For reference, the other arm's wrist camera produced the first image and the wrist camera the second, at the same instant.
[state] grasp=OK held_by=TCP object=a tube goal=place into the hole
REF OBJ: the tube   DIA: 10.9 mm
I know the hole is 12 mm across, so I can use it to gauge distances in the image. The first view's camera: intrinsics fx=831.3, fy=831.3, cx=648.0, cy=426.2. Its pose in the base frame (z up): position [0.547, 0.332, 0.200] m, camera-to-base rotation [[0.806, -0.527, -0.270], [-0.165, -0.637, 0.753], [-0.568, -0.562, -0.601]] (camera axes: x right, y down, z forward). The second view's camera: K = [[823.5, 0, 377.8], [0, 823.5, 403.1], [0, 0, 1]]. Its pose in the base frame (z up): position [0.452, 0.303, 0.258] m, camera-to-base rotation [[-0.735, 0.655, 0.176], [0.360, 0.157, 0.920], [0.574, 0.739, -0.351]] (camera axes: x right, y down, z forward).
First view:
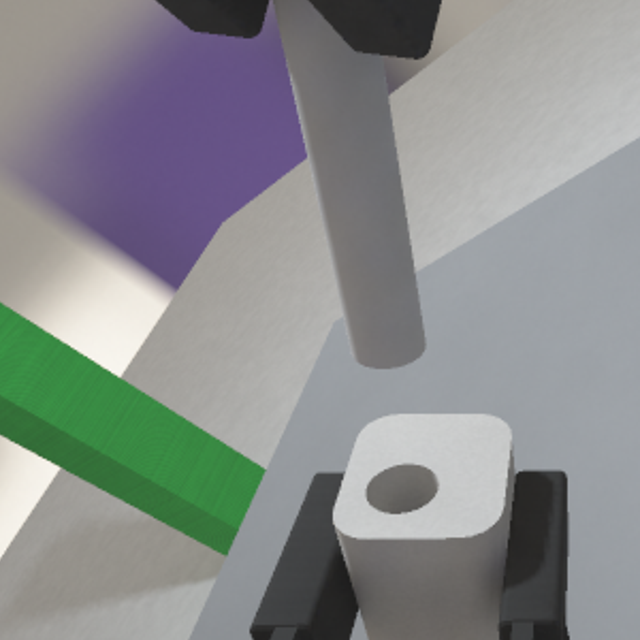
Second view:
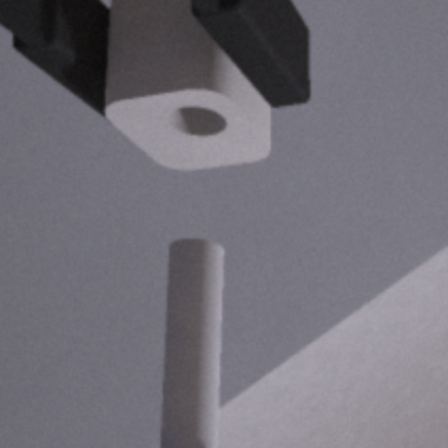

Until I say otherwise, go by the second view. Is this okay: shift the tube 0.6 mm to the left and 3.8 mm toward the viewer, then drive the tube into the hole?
Yes. It's already straight, so go ahead.
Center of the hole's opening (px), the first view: (402, 488)
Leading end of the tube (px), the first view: (389, 347)
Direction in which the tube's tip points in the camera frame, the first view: [-0.05, 0.76, 0.64]
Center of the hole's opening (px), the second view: (197, 121)
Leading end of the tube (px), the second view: (196, 248)
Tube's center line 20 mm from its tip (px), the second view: (193, 343)
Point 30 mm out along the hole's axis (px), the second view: (193, 260)
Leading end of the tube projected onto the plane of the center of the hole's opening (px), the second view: (200, 131)
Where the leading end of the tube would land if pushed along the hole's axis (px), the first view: (413, 473)

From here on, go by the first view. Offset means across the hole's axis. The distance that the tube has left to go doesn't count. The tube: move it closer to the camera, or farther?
Closer

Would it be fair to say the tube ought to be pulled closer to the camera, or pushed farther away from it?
pulled
